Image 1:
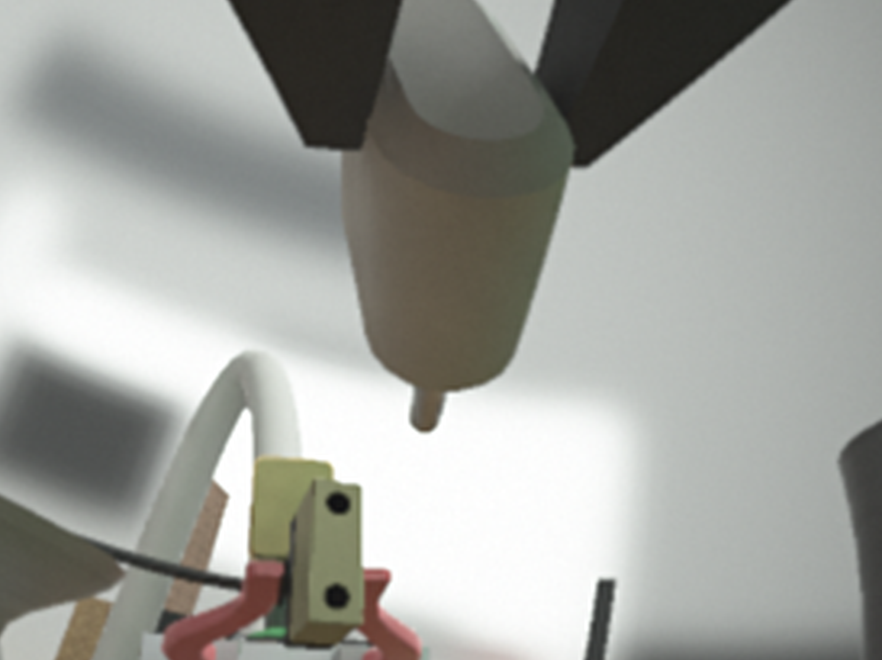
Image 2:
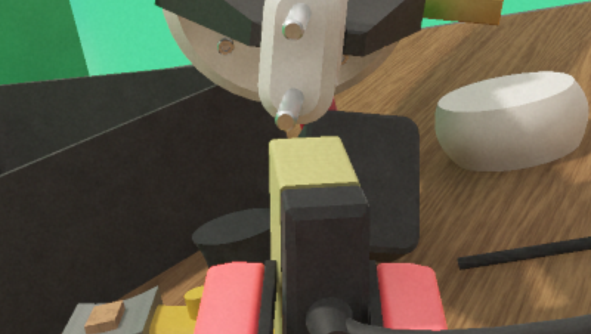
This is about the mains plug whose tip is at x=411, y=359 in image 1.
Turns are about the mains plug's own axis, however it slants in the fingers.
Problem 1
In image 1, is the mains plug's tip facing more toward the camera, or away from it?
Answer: Away
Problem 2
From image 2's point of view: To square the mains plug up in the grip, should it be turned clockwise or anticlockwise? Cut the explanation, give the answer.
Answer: Clockwise
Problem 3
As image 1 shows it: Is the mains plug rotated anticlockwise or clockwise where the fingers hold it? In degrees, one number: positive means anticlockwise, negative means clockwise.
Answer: -2
